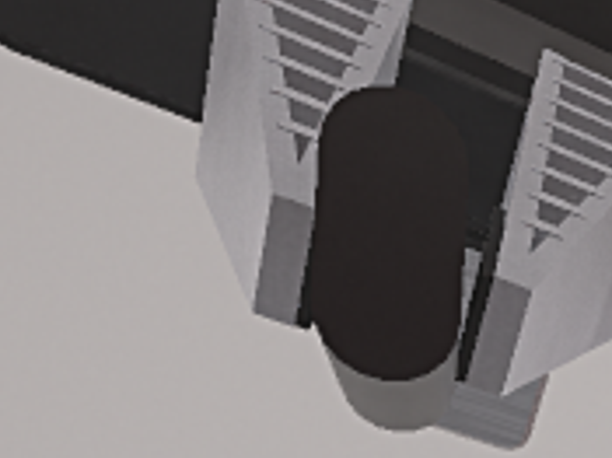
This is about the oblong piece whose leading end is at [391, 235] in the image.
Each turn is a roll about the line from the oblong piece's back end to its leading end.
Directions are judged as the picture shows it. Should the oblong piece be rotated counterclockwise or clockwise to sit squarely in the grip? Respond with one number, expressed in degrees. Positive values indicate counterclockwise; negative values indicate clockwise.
-11
